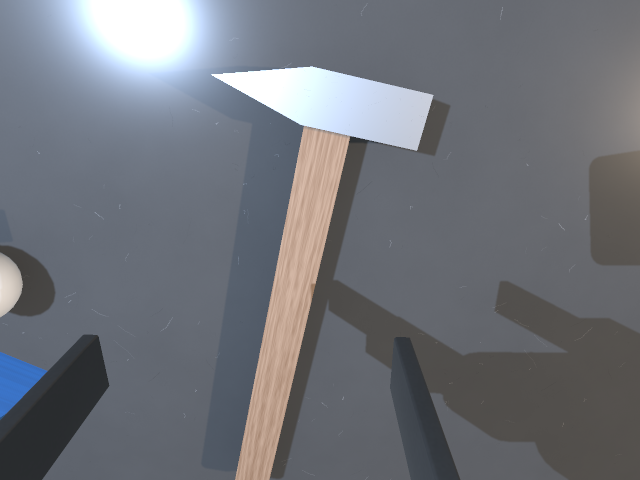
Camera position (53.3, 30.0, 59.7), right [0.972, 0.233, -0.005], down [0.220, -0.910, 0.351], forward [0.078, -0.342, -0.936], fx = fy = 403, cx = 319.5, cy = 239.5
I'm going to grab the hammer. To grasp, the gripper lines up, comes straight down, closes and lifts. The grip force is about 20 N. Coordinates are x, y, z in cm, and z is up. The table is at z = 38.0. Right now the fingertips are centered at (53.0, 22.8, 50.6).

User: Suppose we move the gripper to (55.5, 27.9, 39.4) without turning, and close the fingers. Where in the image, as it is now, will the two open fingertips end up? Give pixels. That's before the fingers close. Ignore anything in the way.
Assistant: (275, 142) and (433, 143)

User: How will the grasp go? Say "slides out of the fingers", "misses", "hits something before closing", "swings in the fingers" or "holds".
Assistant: holds

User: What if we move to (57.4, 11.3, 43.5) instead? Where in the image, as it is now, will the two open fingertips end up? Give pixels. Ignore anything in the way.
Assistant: (242, 463) and (386, 464)
